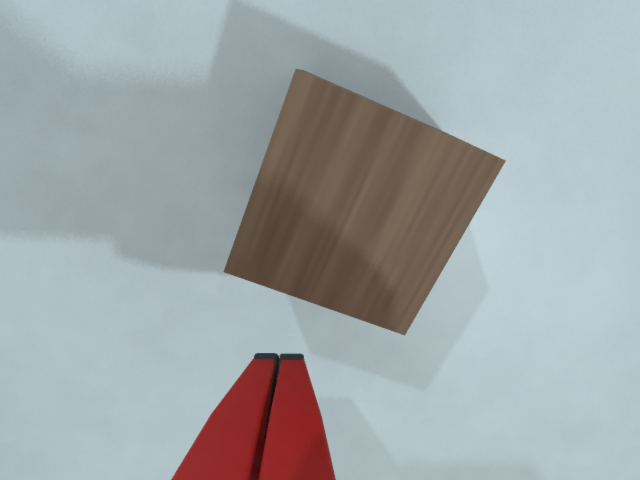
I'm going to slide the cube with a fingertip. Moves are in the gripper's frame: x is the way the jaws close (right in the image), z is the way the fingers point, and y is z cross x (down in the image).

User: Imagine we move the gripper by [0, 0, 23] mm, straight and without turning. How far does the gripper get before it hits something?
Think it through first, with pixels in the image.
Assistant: Path of the gripper's tip: [279, 371] to [285, 326]
Height above the table: 46 mm to 23 mm
Nothing is in the way.
Answer: All the way

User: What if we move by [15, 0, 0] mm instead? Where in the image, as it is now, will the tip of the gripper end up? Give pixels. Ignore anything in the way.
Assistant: [330, 371]

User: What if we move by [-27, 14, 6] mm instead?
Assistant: [199, 392]

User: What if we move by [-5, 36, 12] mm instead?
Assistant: [269, 429]

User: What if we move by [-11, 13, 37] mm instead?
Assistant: [259, 333]

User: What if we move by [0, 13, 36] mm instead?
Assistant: [288, 335]

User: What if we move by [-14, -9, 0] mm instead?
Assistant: [230, 344]

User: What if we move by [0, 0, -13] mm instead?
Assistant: [275, 403]
